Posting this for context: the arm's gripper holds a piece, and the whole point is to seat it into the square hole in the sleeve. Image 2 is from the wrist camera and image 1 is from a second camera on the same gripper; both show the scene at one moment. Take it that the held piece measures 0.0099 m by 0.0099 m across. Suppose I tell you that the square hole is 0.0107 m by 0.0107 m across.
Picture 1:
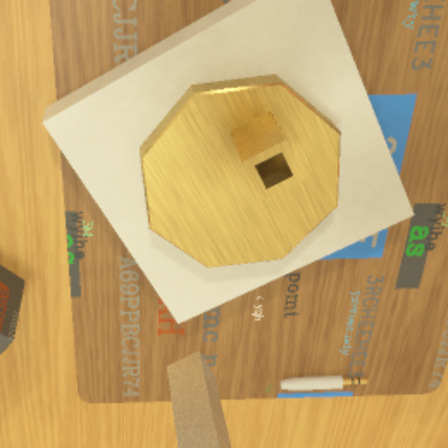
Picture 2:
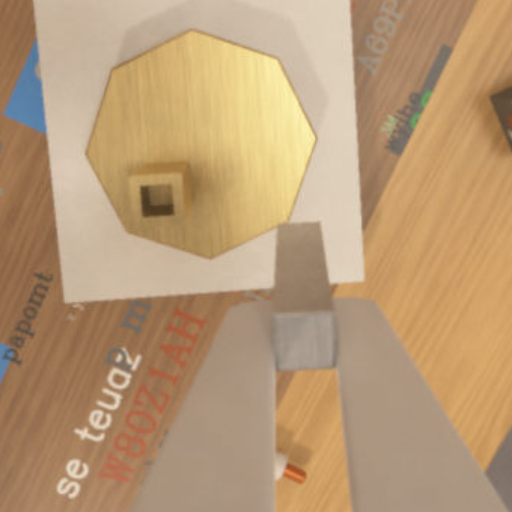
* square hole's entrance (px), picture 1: [274, 170]
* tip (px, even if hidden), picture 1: [190, 369]
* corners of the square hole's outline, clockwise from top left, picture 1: [254, 165], [281, 151], [293, 175], [266, 189]
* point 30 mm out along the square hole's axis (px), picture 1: [292, 210]
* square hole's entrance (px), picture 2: [157, 200]
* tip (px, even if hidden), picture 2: [299, 242]
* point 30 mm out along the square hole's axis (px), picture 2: [143, 219]
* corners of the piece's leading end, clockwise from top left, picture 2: [279, 225], [318, 223], [319, 260], [281, 262]
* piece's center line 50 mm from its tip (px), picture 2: [303, 331]
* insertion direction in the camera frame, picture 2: [-0.03, -0.12, 0.99]
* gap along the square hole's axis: 78.6 mm
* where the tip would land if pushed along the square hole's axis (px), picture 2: [286, 185]
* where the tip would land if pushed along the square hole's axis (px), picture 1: [170, 228]
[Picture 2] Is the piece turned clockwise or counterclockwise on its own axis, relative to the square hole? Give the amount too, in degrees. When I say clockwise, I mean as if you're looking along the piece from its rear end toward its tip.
clockwise, 1°
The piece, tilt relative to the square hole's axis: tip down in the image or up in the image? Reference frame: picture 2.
up
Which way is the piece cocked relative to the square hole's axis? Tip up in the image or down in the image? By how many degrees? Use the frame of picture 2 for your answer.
up, 3°
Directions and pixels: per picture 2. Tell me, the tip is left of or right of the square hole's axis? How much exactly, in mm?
right, 42.9 mm
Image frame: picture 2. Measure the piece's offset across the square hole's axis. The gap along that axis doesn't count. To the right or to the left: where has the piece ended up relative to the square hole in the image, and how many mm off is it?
To the right, 42.9 mm
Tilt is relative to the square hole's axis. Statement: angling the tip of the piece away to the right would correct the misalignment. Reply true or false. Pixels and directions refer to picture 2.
false
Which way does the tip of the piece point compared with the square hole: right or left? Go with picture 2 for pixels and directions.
Right
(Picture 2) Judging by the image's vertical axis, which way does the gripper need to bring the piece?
Down
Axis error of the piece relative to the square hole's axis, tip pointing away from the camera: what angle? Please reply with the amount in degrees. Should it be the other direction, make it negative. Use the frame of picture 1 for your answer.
3
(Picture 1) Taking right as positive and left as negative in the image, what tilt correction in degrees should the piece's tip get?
2°
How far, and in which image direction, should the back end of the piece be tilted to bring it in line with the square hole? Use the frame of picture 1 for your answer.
2° to the left
